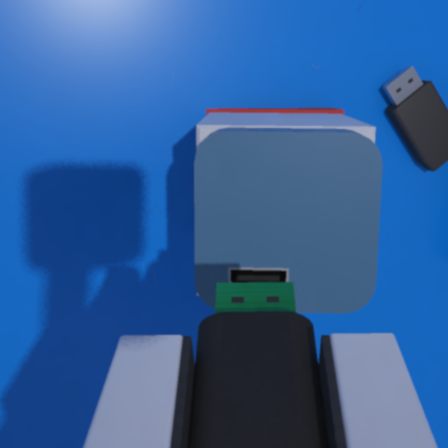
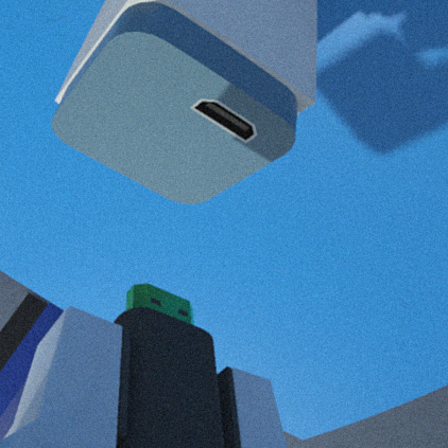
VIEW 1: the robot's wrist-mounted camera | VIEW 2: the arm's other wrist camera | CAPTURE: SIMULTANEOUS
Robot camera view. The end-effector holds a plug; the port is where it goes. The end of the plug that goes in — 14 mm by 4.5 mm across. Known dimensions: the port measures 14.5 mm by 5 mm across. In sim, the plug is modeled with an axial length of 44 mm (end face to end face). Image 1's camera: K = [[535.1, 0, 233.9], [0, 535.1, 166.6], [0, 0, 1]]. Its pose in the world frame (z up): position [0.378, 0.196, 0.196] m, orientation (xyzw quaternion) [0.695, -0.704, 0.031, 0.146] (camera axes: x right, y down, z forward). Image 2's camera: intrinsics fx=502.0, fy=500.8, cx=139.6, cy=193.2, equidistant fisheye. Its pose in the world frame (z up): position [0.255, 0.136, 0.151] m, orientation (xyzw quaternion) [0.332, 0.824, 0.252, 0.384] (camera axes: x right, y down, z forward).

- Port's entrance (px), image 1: [258, 279]
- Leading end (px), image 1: [255, 289]
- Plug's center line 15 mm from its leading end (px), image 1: [256, 360]
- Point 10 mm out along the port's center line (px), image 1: [259, 294]
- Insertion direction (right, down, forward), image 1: [0.02, -0.16, 0.99]
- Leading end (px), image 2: [162, 297]
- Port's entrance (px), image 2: [227, 119]
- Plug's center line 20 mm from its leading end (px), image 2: [164, 382]
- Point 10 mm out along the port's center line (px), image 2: [220, 154]
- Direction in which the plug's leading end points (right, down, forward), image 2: [0.02, -0.58, 0.81]
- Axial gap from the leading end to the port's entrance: 38.5 mm
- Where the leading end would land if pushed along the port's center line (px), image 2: [199, 147]
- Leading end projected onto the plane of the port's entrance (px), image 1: [252, 231]

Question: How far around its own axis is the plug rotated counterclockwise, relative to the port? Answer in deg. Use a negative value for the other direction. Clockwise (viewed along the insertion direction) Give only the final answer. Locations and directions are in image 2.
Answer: 2

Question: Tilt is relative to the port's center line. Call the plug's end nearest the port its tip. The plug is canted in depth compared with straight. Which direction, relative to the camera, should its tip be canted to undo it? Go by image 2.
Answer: Toward the camera

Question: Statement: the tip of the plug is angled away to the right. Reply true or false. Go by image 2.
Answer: false

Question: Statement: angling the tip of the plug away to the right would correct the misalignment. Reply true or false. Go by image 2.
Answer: true

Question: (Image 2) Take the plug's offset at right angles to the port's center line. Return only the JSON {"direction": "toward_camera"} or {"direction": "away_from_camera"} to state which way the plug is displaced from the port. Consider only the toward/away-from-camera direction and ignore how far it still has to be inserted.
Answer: {"direction": "away_from_camera"}
